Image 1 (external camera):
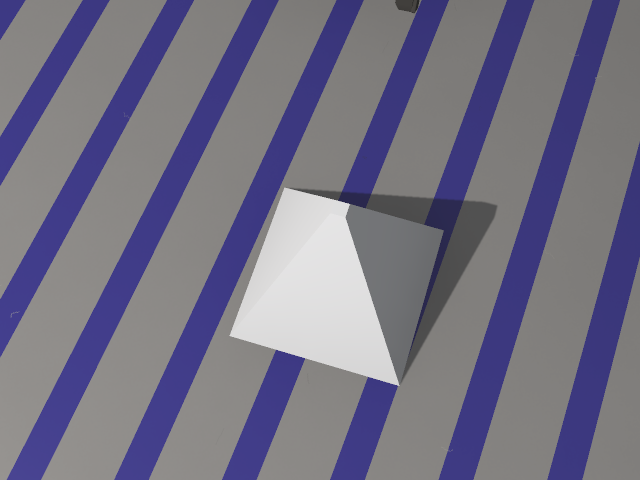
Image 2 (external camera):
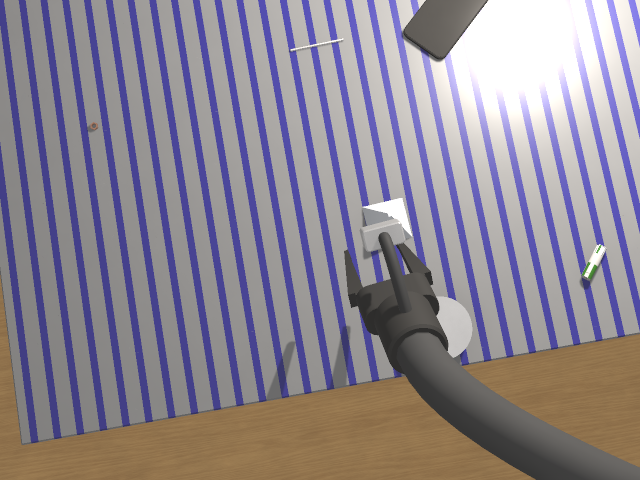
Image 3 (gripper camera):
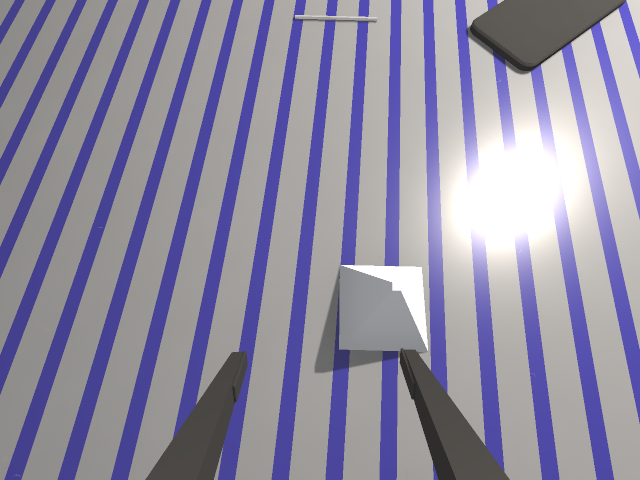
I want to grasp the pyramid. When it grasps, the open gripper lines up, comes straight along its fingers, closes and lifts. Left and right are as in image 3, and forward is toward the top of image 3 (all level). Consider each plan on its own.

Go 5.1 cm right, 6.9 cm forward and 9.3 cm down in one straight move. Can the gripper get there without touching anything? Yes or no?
No

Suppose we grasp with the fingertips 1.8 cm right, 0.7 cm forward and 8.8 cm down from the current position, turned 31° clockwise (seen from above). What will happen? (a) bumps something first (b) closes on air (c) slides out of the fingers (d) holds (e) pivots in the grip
b

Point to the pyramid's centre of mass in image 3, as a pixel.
(385, 301)
